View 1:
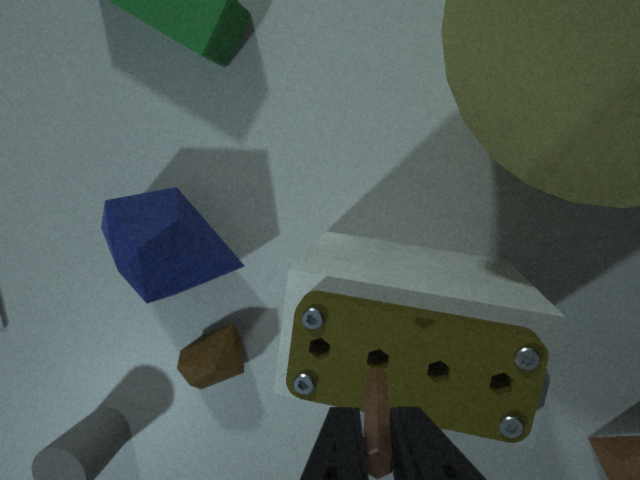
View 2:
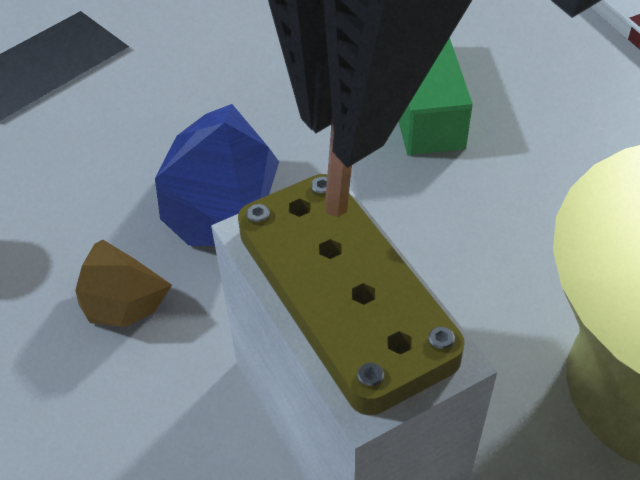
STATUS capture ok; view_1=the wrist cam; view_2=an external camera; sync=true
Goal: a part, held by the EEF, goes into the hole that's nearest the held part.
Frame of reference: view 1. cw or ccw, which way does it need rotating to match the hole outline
cw

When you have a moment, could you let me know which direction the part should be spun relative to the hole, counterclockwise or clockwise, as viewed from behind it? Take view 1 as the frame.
Clockwise

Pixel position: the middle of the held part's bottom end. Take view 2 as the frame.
[335, 209]

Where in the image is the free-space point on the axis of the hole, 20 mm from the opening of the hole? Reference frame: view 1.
[374, 395]

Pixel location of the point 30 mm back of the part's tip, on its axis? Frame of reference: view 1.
[377, 443]

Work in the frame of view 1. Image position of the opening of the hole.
[378, 359]

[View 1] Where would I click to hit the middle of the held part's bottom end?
[376, 377]

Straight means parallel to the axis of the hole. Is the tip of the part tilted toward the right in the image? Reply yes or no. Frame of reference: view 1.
no

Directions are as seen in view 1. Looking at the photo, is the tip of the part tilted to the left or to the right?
To the left.

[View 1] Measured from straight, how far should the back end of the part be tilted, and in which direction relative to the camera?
3°, away from the camera

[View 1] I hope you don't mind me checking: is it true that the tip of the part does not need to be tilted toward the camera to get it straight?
No

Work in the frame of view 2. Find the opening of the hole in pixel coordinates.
[330, 249]

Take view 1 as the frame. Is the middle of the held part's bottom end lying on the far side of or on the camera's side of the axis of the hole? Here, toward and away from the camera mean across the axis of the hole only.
camera's side

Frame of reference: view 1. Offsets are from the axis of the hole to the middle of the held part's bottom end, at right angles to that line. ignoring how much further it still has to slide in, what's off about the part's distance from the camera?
it's too close

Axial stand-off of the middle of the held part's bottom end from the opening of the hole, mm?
14.4 mm

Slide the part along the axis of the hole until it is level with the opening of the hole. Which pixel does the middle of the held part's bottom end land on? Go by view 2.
[336, 245]

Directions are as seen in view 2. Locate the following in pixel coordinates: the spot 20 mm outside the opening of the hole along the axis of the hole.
[329, 197]

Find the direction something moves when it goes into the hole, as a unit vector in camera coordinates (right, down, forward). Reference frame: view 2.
[0.02, 0.63, 0.77]

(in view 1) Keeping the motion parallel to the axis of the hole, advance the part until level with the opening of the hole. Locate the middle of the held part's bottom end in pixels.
[378, 353]

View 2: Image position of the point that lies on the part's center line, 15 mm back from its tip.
[339, 167]

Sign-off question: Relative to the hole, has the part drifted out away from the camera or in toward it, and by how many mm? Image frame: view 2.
Out away from the camera, 1.0 mm

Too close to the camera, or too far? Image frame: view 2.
Too far.
